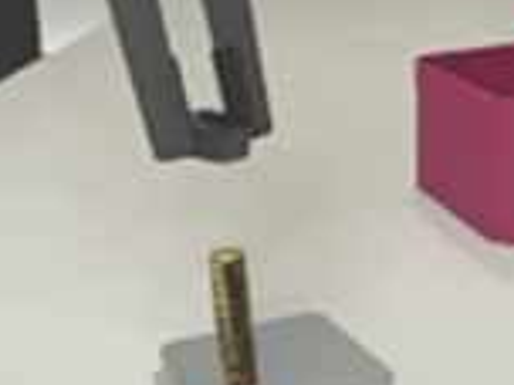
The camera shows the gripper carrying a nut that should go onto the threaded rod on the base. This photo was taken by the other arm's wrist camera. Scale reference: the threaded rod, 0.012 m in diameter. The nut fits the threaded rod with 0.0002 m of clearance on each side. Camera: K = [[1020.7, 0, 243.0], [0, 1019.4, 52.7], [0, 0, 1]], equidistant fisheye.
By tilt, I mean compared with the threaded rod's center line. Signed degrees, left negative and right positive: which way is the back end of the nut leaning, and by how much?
+13°
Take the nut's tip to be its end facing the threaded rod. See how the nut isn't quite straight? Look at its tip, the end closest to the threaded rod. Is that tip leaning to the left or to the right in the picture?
Left
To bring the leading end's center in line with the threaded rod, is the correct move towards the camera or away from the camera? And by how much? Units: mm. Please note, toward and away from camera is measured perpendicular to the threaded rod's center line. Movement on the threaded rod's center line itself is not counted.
Hard to tell from this view: probably between 14.0 mm towards and 0.0 mm. A closer look or another angle would help.
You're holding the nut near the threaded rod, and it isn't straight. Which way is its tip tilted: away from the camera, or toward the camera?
away
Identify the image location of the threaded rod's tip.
(226, 252)
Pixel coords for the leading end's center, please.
(212, 151)
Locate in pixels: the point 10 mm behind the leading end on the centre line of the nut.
(216, 120)
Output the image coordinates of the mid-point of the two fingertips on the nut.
(216, 148)
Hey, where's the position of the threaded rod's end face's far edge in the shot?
(226, 246)
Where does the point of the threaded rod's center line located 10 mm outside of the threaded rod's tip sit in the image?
(223, 221)
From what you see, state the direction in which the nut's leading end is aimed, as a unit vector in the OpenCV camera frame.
[-0.14, 0.96, 0.23]
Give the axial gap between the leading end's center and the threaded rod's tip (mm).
30.3 mm
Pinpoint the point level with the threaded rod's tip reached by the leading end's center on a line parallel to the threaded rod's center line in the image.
(222, 247)
